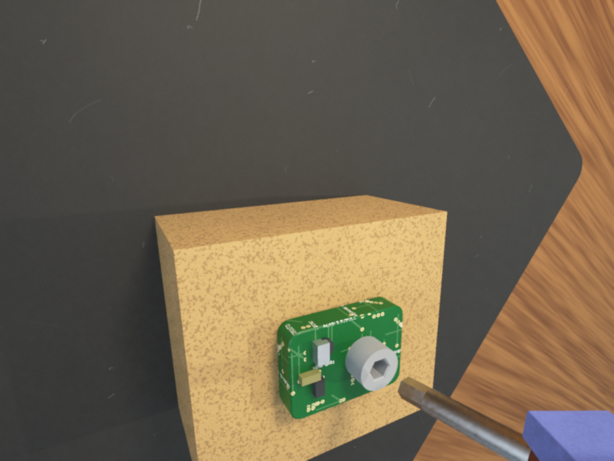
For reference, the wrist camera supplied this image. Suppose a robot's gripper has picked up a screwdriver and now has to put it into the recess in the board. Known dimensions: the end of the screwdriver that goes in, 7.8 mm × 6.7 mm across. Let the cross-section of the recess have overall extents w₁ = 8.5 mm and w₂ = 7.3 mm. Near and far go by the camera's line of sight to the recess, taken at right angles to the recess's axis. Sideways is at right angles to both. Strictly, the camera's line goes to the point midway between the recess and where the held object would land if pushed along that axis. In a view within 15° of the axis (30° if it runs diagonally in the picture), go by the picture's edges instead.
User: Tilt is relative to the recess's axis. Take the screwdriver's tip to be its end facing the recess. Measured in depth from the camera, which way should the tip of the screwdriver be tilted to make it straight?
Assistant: Away from the camera
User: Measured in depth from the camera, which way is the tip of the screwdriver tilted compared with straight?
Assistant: Toward the camera
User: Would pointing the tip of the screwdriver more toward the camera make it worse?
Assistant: Yes
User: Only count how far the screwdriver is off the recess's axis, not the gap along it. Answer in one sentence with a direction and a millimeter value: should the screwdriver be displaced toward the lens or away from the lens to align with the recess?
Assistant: It should be displaced 1.9 mm toward the lens.
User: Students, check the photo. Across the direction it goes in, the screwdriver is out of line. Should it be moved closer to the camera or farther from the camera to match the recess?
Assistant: Closer
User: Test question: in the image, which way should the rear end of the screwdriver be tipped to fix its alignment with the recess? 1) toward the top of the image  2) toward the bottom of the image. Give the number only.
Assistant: 2
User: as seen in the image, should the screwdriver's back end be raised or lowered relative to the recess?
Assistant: it should be lowered.
